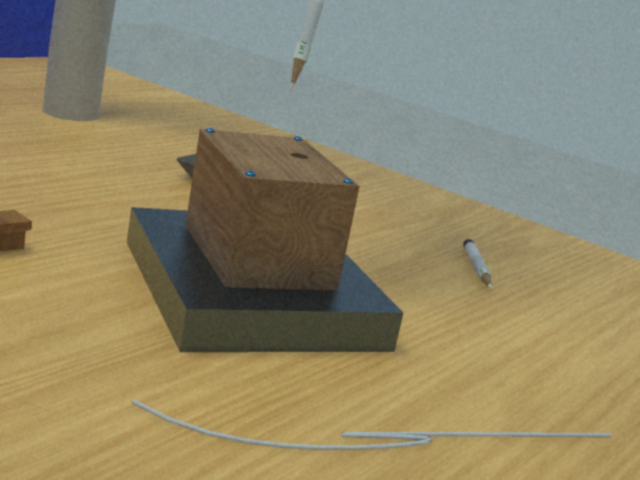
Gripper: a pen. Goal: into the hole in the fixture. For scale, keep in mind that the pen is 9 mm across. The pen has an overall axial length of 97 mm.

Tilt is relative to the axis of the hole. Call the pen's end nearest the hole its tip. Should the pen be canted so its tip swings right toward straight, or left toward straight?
Right

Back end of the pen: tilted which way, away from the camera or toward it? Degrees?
Away from the camera, 21°

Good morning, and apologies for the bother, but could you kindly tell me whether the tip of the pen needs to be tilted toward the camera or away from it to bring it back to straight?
Away

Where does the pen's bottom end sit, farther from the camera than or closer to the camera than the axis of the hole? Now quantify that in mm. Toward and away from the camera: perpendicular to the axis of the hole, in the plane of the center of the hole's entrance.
Can't tell exactly from this view: probably between 2.0 mm closer and 9.0 mm farther. I'd look again from closer, or from another side.
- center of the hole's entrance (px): [299, 155]
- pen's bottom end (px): [290, 91]
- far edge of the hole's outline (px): [299, 153]
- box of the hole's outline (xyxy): [290, 152, 308, 158]
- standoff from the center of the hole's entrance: 38.4 mm
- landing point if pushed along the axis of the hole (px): [280, 150]
